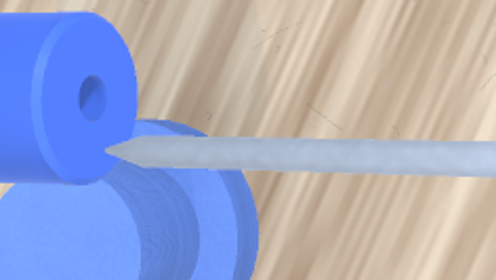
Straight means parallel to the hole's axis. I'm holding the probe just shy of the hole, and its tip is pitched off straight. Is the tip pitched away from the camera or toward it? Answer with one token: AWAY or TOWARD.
AWAY

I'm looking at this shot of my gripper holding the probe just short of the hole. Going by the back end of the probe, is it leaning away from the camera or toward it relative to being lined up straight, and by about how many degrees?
Toward the camera, 6°

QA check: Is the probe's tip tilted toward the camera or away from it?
The tip is tilted 6° away from the camera.

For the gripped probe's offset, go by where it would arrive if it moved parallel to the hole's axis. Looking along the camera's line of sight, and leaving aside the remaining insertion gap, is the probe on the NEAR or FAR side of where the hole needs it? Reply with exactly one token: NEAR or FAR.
NEAR

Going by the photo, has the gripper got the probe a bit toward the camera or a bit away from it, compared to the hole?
A bit toward the camera, 2 mm.

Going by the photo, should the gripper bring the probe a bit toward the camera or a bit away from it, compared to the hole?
A bit away from the camera, 2 mm.

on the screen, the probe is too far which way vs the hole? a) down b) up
a

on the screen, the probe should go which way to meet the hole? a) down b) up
b

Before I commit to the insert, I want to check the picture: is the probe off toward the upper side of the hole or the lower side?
It's off toward the lower side in the picture.
